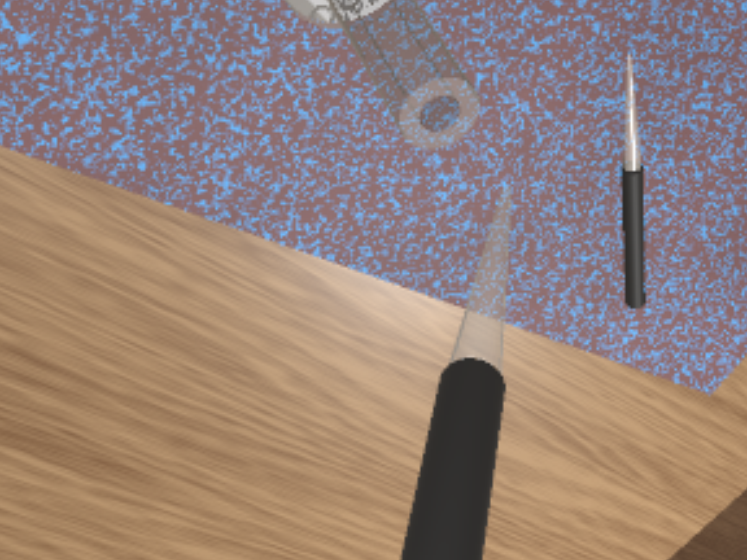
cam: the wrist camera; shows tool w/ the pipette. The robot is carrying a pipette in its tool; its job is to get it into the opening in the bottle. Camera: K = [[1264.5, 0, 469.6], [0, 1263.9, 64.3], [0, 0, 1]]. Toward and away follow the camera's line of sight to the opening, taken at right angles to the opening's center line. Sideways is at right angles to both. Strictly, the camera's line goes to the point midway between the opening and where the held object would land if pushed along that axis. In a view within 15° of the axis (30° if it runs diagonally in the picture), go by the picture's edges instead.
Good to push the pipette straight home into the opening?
Not yet. Swing the pipette's tail end 18.5° to the right and 23.5° further from the camera, pivoting on its tip. Move the pipette 3 mm to the left and 4 mm further from the camera. Then guide it straight in.
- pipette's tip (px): (506, 189)
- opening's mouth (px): (439, 113)
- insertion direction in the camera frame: [-0.36, -0.52, 0.78]
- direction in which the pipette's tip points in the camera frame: [0.11, -0.37, 0.92]
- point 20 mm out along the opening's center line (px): (484, 186)

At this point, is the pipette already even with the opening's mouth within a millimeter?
no
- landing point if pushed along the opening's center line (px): (443, 90)
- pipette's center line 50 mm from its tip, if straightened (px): (672, 451)
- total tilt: 29.6°
